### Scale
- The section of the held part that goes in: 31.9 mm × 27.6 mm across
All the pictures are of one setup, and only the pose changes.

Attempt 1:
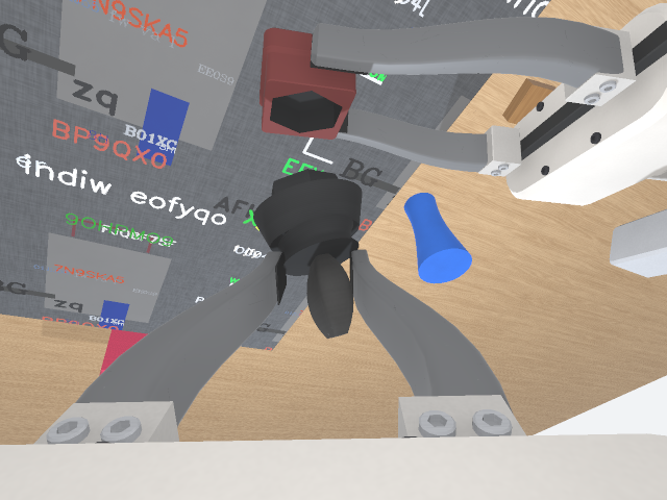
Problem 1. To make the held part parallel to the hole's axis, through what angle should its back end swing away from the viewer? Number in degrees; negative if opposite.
1
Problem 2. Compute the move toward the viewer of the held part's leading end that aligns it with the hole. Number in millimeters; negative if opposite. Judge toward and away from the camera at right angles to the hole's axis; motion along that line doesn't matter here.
5.3
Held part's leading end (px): (302,184)
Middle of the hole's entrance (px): (305,113)
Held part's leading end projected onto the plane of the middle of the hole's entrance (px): (303,120)
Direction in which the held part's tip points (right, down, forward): [-0.23, -0.95, 0.23]

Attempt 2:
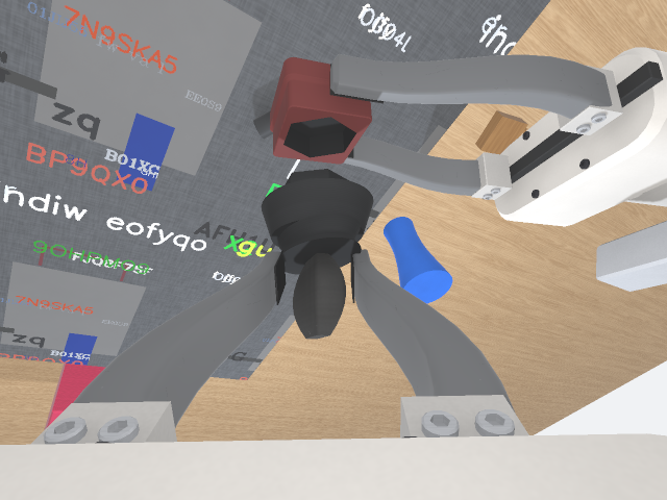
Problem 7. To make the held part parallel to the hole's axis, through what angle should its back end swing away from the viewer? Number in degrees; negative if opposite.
0
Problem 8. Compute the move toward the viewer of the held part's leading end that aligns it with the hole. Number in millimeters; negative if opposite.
1.6
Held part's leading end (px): (316,184)
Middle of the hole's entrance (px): (319,139)
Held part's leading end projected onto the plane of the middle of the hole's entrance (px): (314,141)
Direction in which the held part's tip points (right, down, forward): [-0.02, -0.96, 0.29]

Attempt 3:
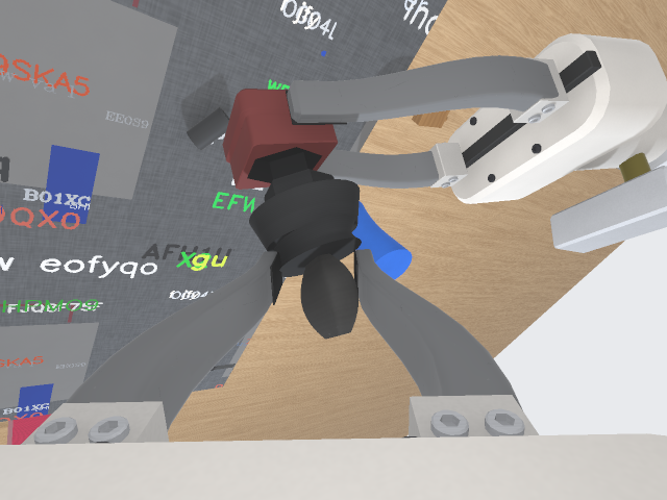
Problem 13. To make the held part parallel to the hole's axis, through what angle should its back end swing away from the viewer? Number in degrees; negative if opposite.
0
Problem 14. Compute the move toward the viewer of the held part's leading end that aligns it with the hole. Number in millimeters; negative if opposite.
1.5
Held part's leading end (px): (297,184)
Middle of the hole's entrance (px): (284,167)
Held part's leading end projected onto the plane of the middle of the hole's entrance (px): (293,166)
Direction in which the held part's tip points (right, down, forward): [-0.26, -0.95, 0.20]

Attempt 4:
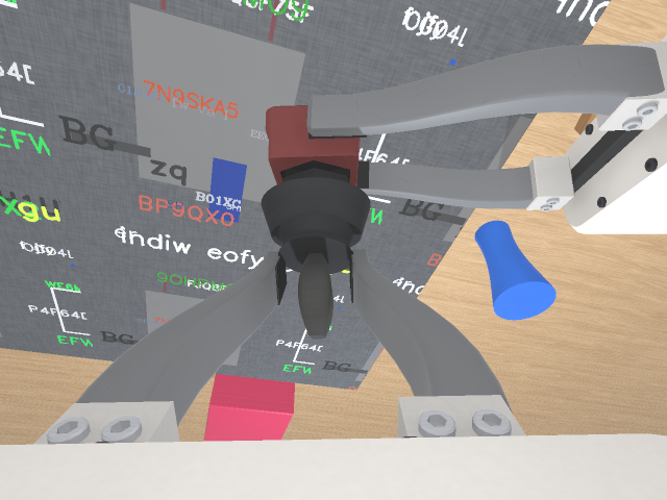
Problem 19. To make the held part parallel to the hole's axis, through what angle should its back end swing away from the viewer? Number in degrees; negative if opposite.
0
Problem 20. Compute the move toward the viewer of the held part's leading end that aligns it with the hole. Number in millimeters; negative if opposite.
0.0
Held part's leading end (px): (316,184)
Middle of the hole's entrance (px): (316,179)
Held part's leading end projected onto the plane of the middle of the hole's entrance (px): (316,179)
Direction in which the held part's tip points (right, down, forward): [-0.02, -0.96, 0.29]

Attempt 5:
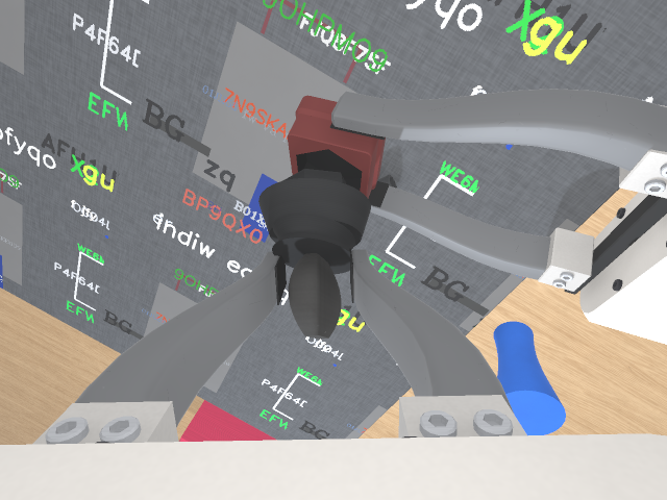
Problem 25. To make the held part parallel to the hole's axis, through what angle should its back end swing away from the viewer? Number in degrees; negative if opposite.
-7
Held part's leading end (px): (316,184)
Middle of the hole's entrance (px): (328,175)
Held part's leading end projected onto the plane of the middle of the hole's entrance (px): (320,173)
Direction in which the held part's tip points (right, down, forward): [-0.02, -0.96, 0.29]

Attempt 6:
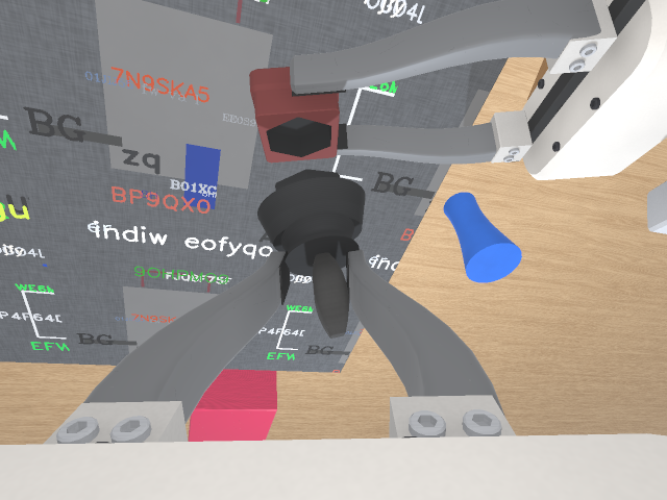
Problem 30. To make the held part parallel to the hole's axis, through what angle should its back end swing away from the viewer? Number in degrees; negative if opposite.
0
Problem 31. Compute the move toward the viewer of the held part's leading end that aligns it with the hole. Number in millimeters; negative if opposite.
-5.8
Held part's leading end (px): (307,185)
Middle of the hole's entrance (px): (300,138)
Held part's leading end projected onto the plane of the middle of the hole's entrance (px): (302,131)
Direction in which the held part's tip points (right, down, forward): [-0.20, -0.94, 0.28]

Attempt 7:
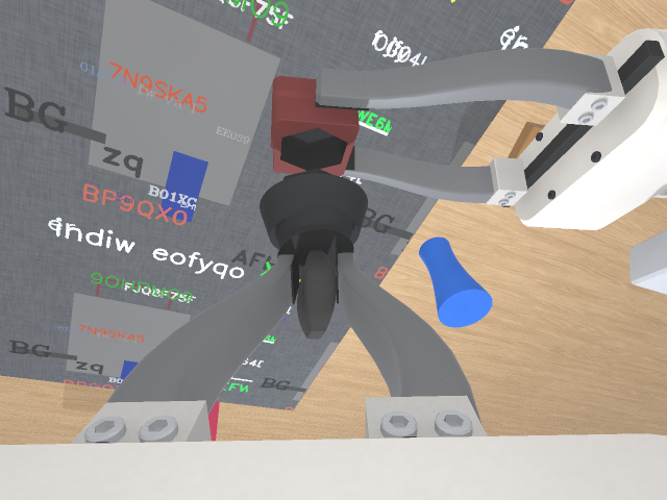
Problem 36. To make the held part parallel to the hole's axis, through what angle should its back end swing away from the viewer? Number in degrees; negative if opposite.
0
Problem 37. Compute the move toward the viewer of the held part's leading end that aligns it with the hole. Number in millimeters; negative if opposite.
-0.8
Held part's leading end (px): (313,186)
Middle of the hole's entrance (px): (313,151)
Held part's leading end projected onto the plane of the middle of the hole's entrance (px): (312,150)
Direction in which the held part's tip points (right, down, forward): [-0.03, -0.93, 0.37]

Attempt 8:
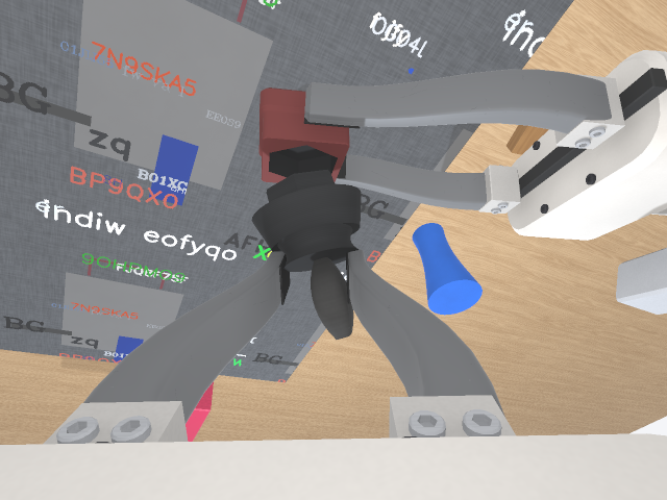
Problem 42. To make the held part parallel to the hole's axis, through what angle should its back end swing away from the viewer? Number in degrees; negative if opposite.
-7
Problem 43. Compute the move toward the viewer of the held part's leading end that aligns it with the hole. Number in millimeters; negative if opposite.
-7.8
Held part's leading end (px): (300,184)
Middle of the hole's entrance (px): (302,164)
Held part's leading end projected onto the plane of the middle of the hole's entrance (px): (301,156)
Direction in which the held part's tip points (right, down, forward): [-0.28, -0.95, 0.14]
